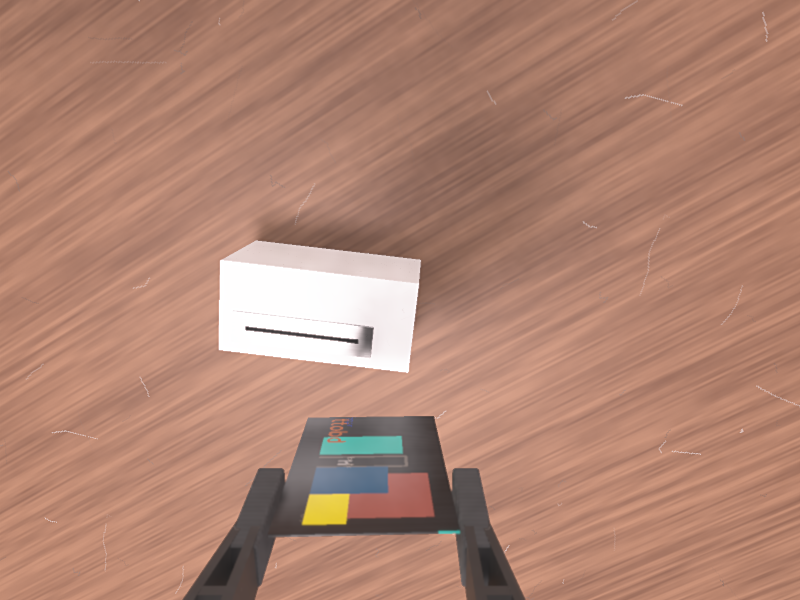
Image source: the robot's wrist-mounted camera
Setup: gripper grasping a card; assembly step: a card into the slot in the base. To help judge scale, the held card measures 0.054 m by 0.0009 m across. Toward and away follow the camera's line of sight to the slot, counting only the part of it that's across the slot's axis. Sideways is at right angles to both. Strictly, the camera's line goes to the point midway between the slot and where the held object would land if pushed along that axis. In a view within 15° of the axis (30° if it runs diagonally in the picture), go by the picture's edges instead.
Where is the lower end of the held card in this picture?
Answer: (371, 417)
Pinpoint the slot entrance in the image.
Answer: (301, 334)
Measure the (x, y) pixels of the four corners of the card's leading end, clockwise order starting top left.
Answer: (311, 417), (430, 415), (430, 417), (311, 419)
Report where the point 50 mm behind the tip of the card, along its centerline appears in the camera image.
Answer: (368, 473)
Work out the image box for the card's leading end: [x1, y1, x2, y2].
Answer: [311, 415, 430, 419]
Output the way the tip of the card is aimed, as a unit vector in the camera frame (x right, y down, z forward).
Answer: [-0.04, -0.18, 0.98]
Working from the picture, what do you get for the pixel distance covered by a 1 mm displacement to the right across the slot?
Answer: 2.1
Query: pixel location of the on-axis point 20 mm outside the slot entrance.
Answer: (291, 349)
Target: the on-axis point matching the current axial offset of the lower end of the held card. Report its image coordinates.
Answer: (282, 364)
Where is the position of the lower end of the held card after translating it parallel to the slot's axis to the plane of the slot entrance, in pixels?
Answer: (379, 382)
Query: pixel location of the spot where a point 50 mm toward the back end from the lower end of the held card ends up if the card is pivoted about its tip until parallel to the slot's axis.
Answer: (356, 485)
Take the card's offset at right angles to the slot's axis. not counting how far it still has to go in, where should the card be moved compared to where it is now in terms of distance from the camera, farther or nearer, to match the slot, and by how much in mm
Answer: nearer, 8 mm
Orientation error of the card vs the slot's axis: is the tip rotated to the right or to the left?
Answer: Left
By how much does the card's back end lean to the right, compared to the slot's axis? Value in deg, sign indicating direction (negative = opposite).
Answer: 2
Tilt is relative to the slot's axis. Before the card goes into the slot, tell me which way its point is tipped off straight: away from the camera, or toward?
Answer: Away
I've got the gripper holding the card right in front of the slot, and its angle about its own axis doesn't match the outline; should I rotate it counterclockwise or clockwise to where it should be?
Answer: Rotate it 6° clockwise.
